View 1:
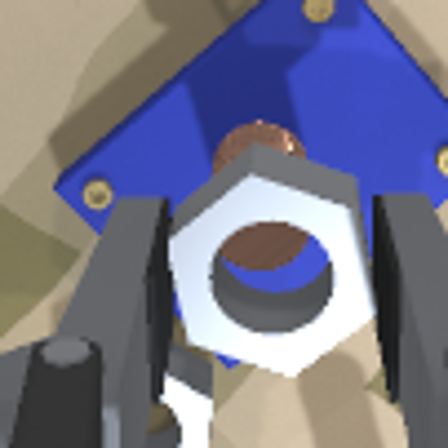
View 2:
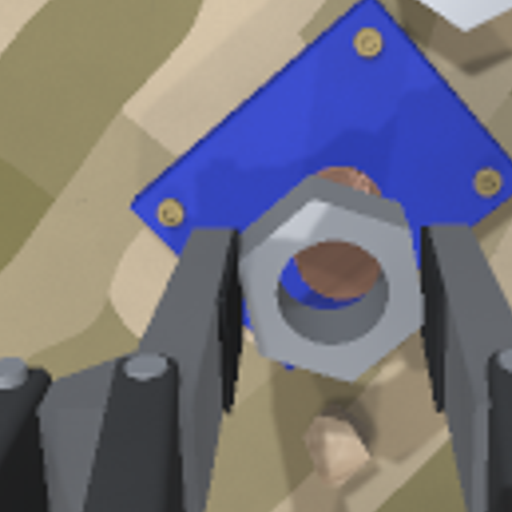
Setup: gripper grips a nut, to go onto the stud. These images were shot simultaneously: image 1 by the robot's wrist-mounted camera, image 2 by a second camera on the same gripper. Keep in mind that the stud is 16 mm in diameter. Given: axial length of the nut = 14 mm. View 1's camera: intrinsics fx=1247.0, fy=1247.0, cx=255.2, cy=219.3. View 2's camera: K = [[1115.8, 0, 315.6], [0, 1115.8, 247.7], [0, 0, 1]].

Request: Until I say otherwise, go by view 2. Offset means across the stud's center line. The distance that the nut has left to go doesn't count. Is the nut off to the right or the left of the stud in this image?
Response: The left
